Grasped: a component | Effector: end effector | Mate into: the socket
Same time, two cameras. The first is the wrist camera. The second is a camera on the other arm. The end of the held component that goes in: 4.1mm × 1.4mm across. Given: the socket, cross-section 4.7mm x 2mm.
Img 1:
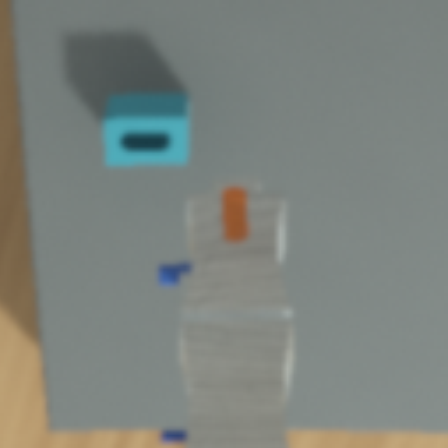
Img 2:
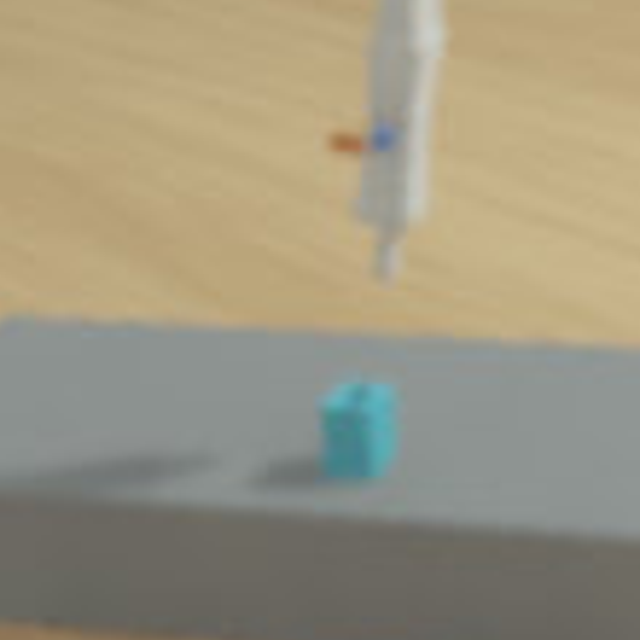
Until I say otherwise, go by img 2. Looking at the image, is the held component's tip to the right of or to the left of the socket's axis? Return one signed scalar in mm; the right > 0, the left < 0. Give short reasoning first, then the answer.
Tip at (385, 276), socket at (357, 395)
Gap along the axis ≈ 9.0 mm
Pushed straight in, it lands at (389, 369)
Its miss has a component of 33.0 px to the right
Scale that way ≈ 10.8 px/mm
Offset = 33.0 / 10.8 = 3.1 mm
Final answer: 3.1
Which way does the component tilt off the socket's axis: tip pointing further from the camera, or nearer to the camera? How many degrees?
further, 2°
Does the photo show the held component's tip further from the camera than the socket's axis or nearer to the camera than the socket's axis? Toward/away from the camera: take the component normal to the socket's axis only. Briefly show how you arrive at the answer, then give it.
Img 2: tip at (385, 276), socket at (357, 395)
Img 1: tip at (235, 183), socket at (145, 141)
Let g be the gap along the axis, d the offset away from img 2's camera, and s the offset to the right in img 2
s ≈ 3.1 mm
In img 2 it looks 10.9 mm out along the axis: 0.95 g + 0.31 d = 10.9
In img 1 it looks 8.0 mm across the axis (right is positive): 0.88 d + 0.48 s = 8.0
Solving: g = 9.1 mm, d = 7.4 mm
Final answer: further
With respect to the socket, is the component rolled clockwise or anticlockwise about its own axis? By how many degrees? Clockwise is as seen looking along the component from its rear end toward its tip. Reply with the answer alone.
anticlockwise, 1°
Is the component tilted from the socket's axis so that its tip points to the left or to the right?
left
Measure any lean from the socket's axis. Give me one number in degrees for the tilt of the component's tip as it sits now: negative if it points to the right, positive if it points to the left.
+7°
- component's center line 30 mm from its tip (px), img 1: (237, 400)
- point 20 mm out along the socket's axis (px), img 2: (348, 182)
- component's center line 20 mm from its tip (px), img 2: (403, 65)
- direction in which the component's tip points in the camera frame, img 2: [-0.05, 0.93, 0.37]
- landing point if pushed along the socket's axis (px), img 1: (236, 146)
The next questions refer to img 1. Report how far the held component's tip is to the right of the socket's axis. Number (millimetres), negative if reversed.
8.1
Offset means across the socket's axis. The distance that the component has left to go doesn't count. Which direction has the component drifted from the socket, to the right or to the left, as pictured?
It has drifted to the right.
